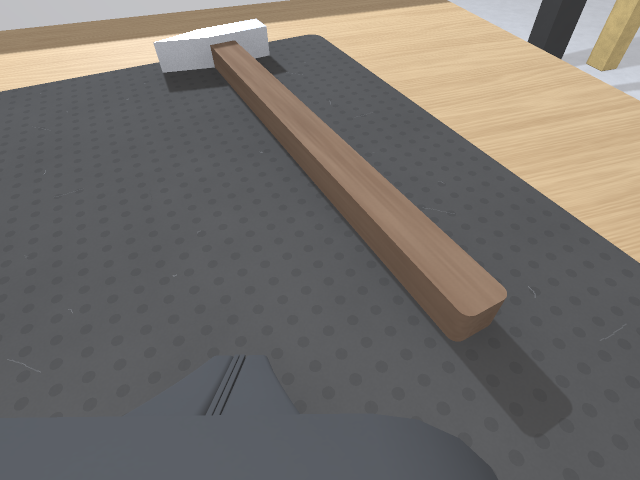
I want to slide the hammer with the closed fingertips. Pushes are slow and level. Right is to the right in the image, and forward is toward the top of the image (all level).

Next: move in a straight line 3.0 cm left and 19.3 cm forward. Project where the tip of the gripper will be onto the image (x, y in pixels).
[237, 74]

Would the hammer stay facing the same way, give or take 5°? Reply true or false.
false

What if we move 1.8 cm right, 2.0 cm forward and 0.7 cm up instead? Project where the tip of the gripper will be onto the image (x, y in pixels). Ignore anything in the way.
[303, 288]

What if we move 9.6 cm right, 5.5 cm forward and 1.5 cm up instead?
[529, 191]

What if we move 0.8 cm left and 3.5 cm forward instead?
[232, 265]

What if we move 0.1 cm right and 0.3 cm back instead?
[243, 372]

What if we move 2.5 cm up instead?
[221, 312]

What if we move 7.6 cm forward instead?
[267, 189]
